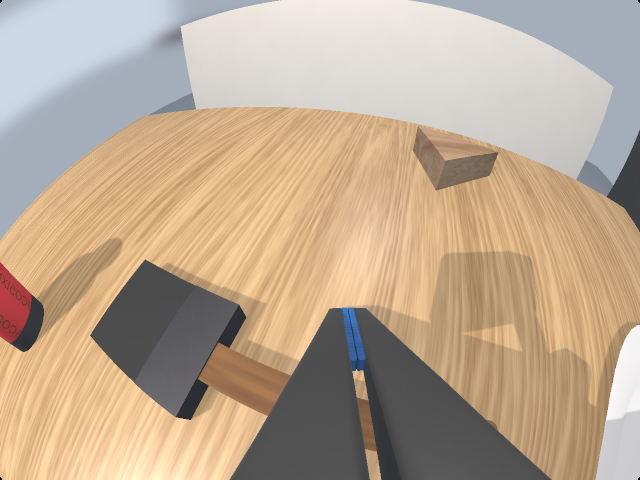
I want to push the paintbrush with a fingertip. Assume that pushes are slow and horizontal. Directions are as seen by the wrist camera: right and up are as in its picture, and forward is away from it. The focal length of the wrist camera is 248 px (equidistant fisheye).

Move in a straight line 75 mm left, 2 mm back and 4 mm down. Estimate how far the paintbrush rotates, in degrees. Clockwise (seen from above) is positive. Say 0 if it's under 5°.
-12

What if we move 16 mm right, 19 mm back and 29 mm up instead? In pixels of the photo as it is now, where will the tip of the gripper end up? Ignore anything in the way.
(399, 245)
